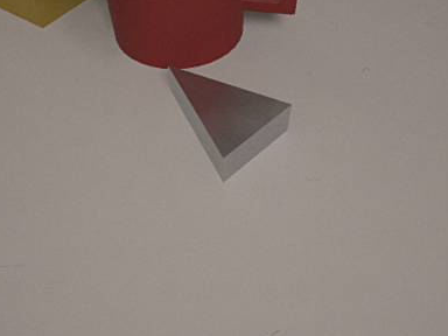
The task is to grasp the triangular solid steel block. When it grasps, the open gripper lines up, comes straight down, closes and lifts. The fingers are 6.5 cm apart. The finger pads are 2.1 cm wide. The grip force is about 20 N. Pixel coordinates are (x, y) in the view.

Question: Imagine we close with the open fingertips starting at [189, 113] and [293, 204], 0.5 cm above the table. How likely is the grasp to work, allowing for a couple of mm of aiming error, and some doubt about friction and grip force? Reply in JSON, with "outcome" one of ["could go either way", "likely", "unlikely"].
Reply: {"outcome": "unlikely"}
